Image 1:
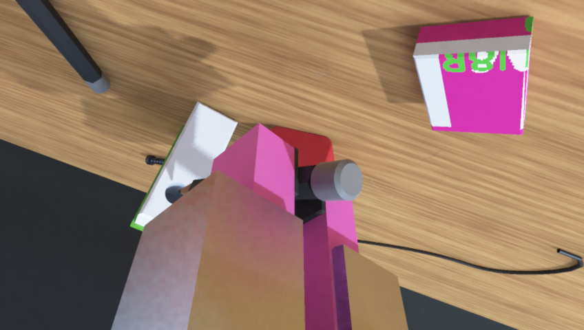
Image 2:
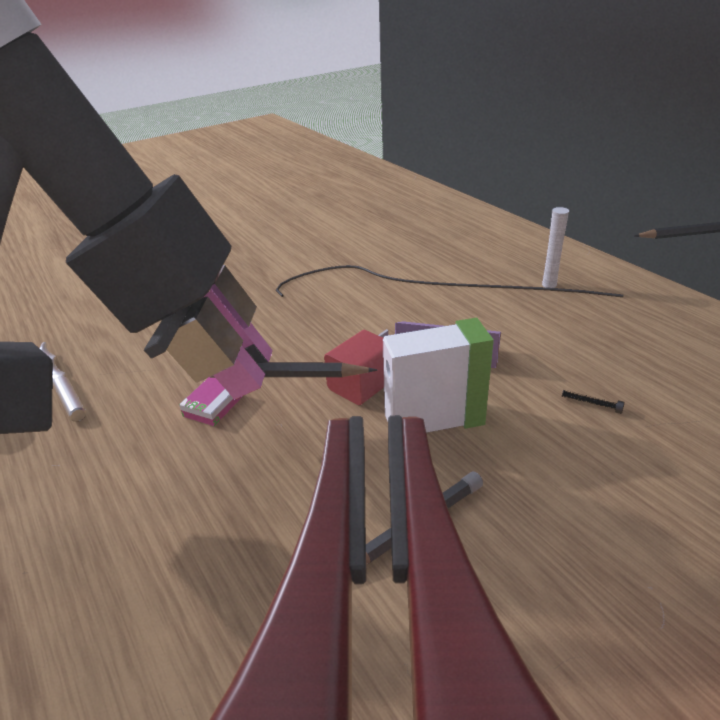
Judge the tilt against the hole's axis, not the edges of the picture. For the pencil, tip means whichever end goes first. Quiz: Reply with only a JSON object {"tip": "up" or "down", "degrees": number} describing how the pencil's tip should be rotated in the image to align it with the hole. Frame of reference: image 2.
{"tip": "up", "degrees": 10}
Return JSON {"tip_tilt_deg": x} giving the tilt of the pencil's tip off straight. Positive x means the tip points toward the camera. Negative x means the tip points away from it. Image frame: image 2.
{"tip_tilt_deg": 13}
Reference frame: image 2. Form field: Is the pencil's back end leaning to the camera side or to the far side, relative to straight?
The back end leans 13° to the far side.
